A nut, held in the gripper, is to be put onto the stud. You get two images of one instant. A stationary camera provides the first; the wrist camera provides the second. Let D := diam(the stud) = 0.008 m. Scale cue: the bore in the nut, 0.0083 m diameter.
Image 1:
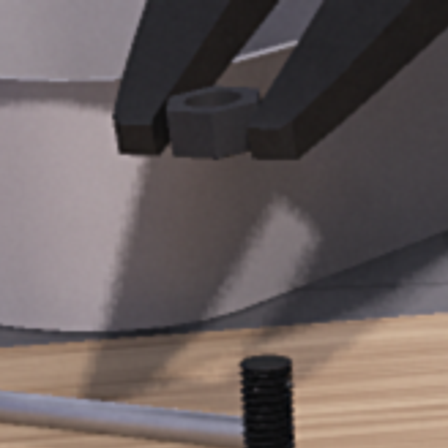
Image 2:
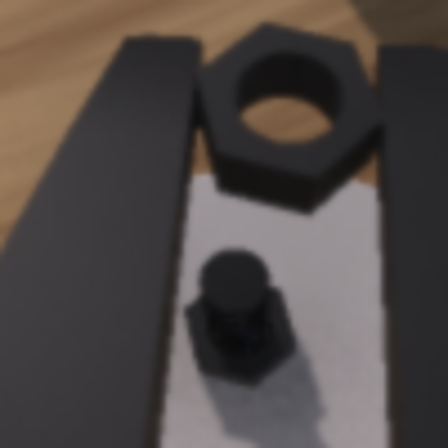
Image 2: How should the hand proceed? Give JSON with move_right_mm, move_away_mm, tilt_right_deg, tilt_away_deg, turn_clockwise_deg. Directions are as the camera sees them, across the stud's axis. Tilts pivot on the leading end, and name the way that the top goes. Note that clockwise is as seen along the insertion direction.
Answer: {"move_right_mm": -4.9, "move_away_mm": -2.2, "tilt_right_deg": -3, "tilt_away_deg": -5, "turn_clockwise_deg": 0}
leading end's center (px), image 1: (218, 146)
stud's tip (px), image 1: (265, 360)
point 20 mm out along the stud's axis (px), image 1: (260, 224)
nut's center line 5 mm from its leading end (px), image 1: (214, 111)
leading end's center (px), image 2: (283, 140)
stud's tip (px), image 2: (234, 279)
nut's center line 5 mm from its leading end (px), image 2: (287, 108)
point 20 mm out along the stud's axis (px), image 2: (227, 216)
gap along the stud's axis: 32 mm
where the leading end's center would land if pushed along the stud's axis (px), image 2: (279, 260)
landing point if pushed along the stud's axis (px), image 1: (228, 363)

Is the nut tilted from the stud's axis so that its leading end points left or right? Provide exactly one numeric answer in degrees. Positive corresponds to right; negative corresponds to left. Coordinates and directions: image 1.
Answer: +4.1

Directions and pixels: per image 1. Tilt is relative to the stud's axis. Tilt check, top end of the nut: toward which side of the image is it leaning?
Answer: Left
